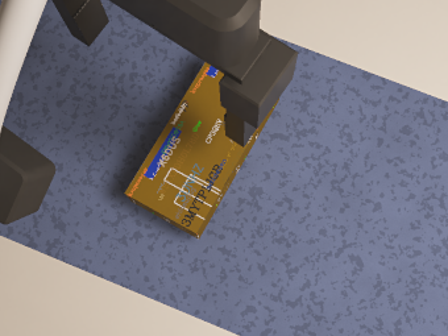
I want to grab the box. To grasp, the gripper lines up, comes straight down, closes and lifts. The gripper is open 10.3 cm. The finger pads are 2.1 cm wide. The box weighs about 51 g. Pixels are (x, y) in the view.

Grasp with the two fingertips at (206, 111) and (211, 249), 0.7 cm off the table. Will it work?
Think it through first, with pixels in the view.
Way in: a finger hits the box at (195, 100).
Answer: No
